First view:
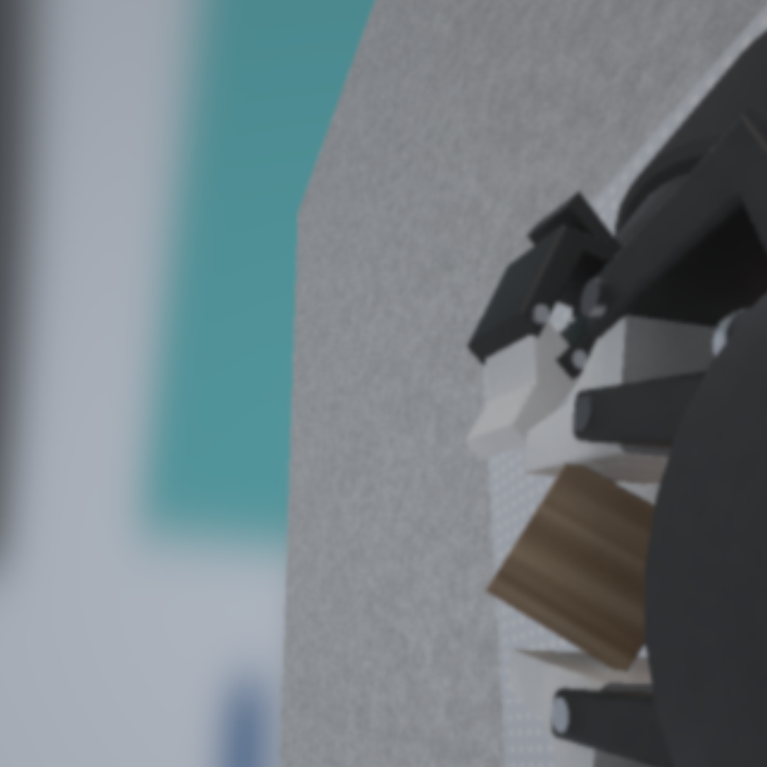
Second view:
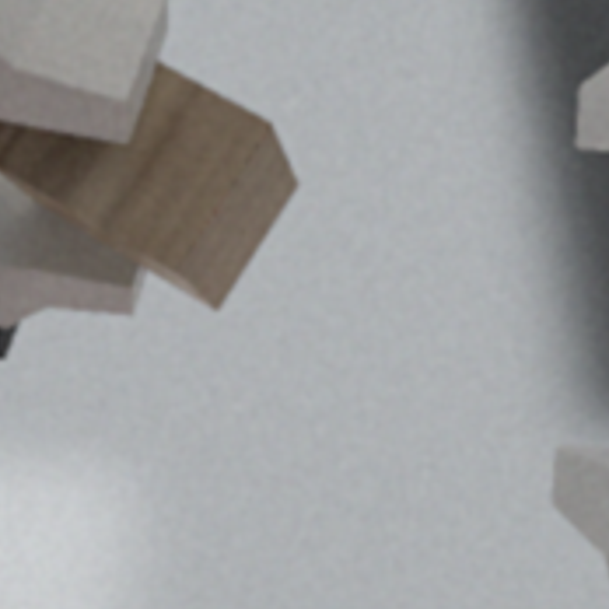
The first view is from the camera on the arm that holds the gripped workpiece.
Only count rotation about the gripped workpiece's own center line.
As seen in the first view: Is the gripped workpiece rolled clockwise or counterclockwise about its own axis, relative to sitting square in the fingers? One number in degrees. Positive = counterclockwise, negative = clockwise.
-28
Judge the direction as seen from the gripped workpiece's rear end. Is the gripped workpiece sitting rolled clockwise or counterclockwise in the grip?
Clockwise
